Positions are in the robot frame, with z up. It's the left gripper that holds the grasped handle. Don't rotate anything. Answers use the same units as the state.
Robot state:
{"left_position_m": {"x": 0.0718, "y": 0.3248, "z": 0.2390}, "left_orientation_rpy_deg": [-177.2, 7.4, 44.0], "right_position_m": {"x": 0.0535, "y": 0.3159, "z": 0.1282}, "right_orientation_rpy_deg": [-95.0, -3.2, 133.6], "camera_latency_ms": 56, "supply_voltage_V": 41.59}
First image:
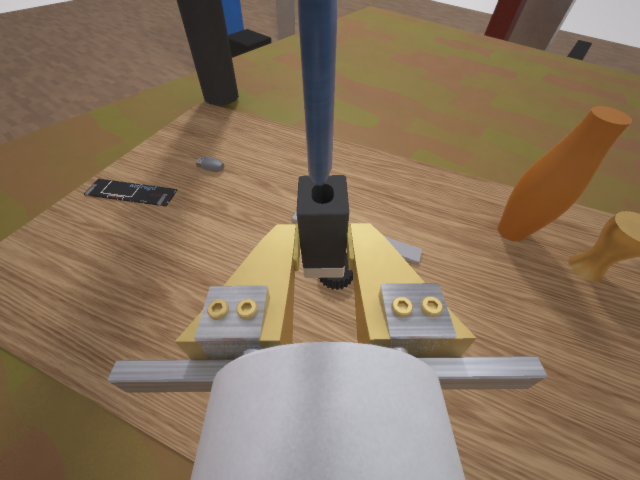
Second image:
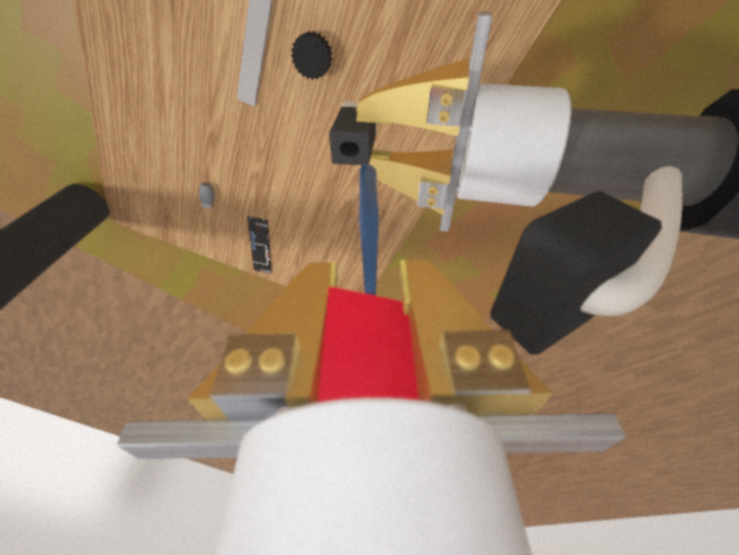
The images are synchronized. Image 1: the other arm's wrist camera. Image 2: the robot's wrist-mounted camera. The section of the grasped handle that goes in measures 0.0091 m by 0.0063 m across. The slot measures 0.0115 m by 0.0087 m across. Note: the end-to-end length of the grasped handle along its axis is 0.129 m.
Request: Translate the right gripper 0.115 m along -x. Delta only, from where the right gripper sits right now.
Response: {"x": -0.1150, "y": 0.0000, "z": 0.0000}
